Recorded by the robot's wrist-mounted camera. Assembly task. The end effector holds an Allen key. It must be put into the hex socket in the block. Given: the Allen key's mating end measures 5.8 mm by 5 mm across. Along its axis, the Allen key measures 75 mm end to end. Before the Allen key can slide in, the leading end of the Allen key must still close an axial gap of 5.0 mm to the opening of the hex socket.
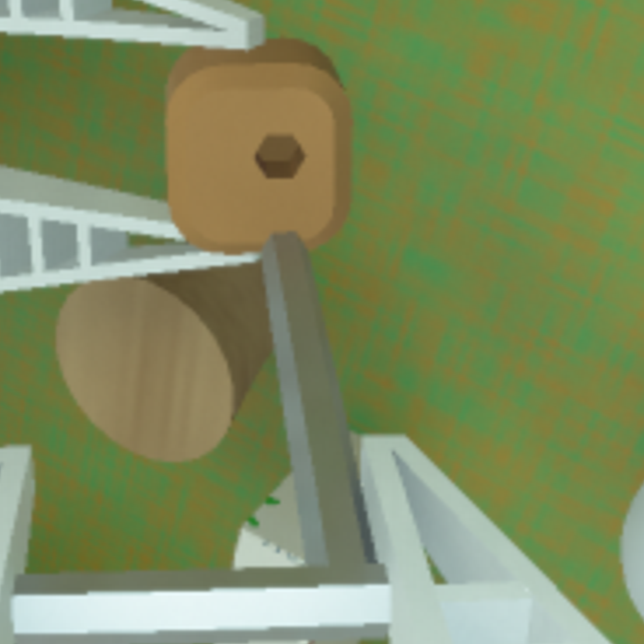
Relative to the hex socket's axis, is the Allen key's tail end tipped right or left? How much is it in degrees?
0 degrees

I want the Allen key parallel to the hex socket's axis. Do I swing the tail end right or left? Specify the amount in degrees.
0 degrees

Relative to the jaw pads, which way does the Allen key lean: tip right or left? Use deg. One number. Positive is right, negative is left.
0

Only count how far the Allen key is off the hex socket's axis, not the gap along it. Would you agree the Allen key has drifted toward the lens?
No

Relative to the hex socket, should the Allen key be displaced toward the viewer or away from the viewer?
Toward the viewer

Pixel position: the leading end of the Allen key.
(284, 250)

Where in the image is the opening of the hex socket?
(279, 156)

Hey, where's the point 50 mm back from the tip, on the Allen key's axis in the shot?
(322, 456)

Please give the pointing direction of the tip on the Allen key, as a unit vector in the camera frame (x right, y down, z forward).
[-0.01, -0.49, 0.87]

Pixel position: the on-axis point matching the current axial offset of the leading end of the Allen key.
(282, 170)

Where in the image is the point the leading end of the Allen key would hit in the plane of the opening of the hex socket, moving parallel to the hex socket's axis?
(281, 235)

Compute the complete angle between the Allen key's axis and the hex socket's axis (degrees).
0 degrees
